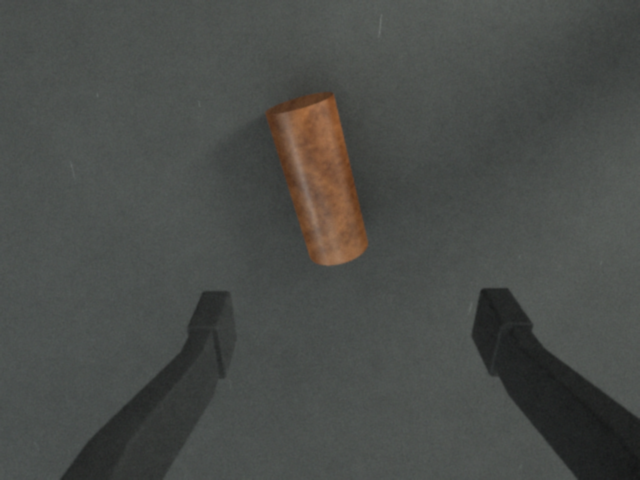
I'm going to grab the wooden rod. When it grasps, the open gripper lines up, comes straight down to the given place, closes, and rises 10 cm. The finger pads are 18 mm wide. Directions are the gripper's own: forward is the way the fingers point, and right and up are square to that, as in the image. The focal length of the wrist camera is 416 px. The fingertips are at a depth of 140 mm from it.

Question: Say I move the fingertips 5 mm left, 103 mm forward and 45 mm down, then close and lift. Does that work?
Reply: No.

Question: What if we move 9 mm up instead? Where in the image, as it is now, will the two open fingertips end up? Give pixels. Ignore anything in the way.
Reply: (231, 294) and (479, 292)

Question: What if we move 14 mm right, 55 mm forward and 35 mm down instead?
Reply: (290, 302) and (454, 300)

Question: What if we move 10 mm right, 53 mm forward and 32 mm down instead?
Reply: (282, 298) and (449, 297)

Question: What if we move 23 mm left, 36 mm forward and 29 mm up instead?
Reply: (182, 196) and (394, 193)
